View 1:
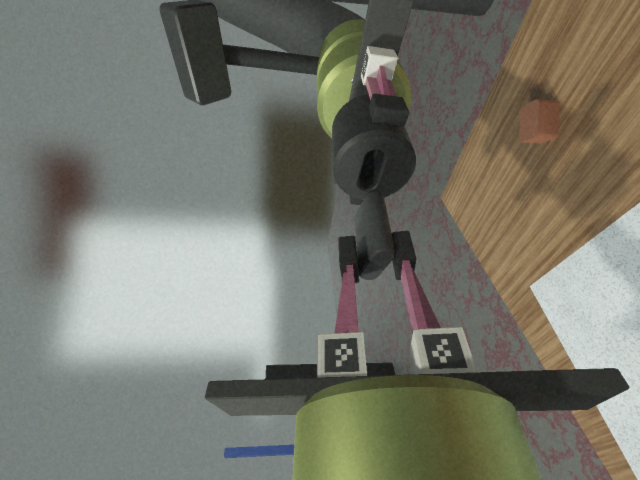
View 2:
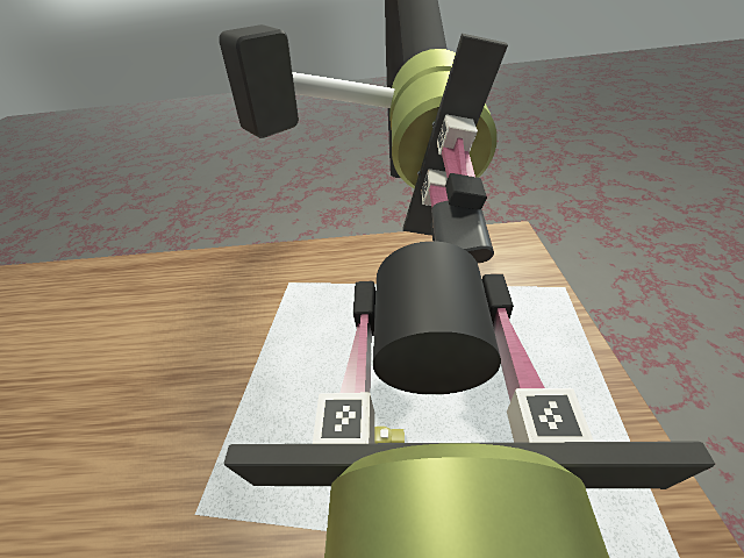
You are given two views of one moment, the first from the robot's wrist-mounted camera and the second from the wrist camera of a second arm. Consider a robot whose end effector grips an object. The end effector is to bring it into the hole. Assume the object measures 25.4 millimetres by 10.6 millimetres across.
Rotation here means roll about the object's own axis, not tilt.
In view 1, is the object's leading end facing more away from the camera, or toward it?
away

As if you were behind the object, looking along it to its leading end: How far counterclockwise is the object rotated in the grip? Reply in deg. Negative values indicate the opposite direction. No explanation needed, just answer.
-27

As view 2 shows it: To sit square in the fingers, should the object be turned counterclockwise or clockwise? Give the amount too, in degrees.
clockwise, 27°

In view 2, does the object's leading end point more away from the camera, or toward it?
toward
